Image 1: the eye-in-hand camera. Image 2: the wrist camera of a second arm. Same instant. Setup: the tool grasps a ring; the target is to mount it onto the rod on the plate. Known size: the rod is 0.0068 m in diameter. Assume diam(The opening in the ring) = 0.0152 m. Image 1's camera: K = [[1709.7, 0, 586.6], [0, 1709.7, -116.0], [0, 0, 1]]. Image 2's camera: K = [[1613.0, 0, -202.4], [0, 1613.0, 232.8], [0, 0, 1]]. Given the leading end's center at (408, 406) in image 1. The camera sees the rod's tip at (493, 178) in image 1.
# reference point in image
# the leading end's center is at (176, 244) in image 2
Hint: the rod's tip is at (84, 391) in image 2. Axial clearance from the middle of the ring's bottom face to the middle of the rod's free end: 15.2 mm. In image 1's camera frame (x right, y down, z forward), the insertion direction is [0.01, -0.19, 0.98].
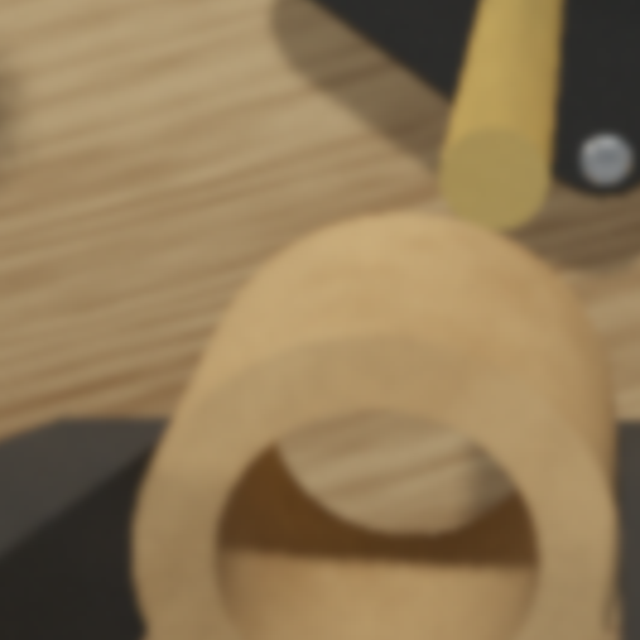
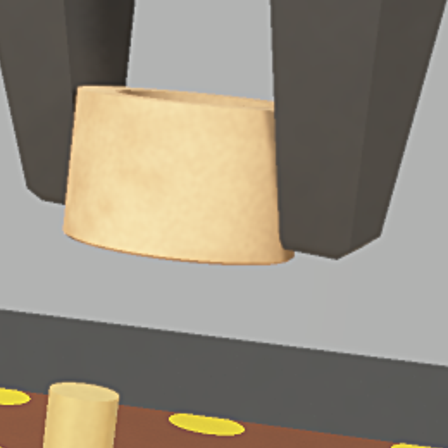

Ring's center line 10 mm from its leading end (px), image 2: (188, 144)
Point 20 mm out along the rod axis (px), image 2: (107, 193)
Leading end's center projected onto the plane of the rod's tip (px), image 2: (158, 391)
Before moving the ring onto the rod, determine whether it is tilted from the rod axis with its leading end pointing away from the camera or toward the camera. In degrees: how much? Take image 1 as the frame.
0.0°
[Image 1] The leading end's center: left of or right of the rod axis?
Left
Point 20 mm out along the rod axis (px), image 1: (470, 319)
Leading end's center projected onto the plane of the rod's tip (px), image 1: (434, 289)
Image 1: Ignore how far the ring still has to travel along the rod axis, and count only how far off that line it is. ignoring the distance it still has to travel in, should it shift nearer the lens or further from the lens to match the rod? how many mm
nearer the lens, 8.0 mm
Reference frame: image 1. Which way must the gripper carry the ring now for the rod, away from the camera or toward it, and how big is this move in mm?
Toward the camera, 8.0 mm.
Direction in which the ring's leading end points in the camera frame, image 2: [-0.08, 0.98, 0.16]
